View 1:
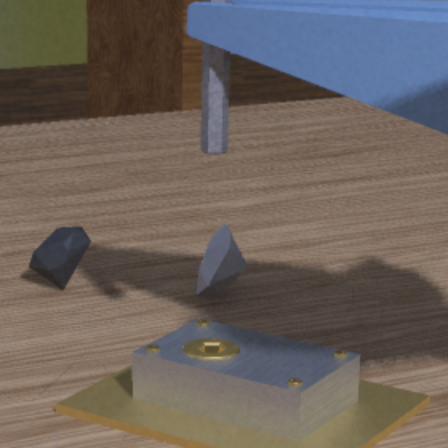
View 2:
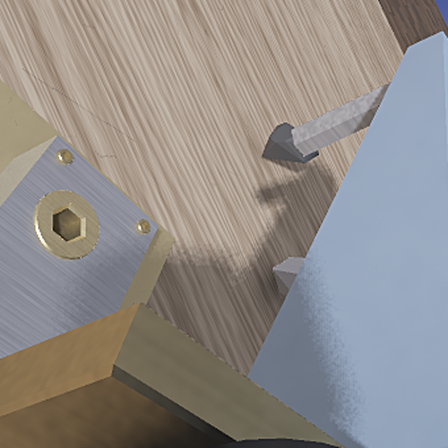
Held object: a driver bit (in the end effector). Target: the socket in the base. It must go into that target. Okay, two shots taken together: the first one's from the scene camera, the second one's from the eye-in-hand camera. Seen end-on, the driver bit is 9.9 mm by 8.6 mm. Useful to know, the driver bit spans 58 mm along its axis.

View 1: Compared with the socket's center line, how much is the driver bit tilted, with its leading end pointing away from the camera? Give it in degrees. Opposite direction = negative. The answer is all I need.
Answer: -1
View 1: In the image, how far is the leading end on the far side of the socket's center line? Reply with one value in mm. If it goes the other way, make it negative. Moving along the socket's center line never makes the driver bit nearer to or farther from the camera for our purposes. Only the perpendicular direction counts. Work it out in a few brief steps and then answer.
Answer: View 1: leading end at (214, 151), socket at (211, 347)
View 2: leading end at (299, 141), socket at (69, 223)
Let g be the gap along the axis, d the offset away from view 1's camera, and s the offset to the right in view 1
s ≈ -0.2 mm
In view 1 it looks 71.5 mm out along the axis: 0.94 g + 0.35 d = 71.5
In view 2 it looks 8.8 mm across the axis (down is positive): 0.53 d + 0.85 s = 8.8
Solving: g = 69.8 mm, d = 16.9 mm
So: 16.9
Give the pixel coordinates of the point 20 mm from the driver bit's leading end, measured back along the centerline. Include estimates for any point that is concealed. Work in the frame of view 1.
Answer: (215, 97)
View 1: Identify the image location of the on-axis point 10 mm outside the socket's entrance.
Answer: (211, 322)
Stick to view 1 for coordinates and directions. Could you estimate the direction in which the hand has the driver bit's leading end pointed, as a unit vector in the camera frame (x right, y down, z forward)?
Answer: [-0.03, 0.93, 0.36]
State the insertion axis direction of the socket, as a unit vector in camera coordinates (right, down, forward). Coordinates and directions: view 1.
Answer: [-0.02, 0.93, 0.38]
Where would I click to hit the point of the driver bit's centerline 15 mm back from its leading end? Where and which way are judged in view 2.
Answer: (342, 121)
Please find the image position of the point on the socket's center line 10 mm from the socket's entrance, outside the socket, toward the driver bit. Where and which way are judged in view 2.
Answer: (95, 210)
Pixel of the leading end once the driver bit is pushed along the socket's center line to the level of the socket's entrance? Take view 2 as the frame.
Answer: (116, 231)
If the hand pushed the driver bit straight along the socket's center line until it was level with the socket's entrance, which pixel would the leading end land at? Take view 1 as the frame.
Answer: (211, 332)
